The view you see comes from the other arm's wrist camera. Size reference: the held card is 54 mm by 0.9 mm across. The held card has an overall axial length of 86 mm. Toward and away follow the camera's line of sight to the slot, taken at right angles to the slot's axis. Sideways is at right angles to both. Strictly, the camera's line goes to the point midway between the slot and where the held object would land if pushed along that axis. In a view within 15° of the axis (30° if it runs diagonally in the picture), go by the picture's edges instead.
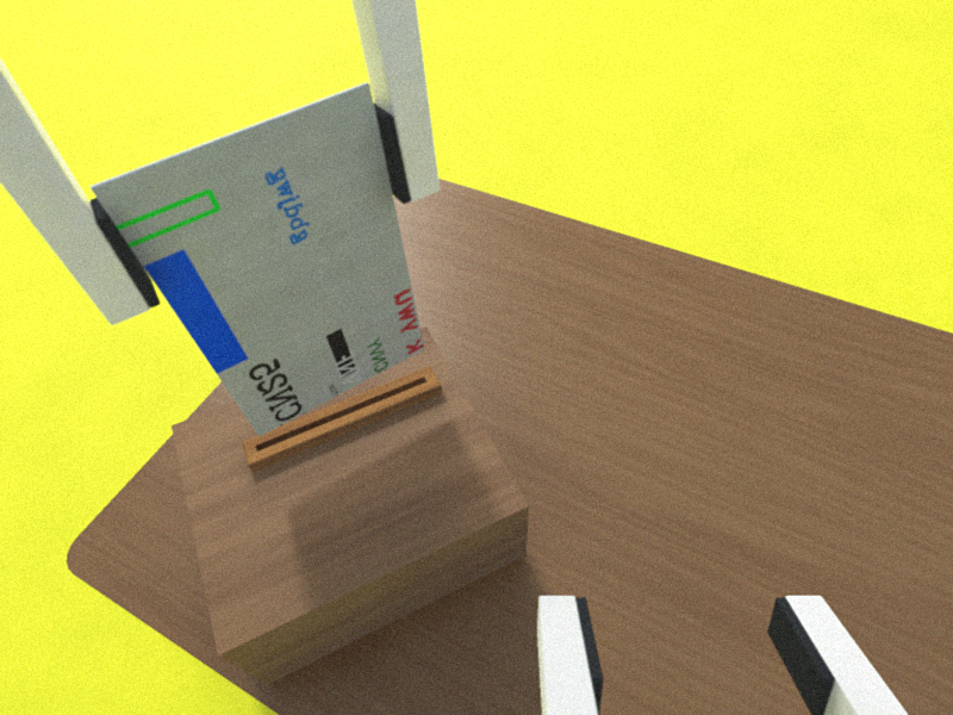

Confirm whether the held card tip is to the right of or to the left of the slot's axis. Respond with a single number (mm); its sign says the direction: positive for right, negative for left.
2.7
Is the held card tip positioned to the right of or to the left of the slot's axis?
right
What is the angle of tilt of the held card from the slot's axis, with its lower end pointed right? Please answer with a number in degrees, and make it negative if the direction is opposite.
1
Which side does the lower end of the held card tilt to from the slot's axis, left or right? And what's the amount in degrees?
1° right
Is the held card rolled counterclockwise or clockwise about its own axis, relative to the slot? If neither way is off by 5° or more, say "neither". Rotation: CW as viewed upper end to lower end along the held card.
counterclockwise
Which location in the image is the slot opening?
(343, 412)
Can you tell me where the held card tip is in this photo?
(344, 390)
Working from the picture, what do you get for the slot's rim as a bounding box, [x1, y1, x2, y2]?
[255, 376, 426, 451]
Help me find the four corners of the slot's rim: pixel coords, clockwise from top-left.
(255, 445), (423, 376), (426, 381), (257, 451)
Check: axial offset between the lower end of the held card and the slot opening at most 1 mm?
no
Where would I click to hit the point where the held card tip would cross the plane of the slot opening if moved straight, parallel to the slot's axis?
(353, 412)
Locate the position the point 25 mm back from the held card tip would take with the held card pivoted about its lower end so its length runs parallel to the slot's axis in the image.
(324, 337)
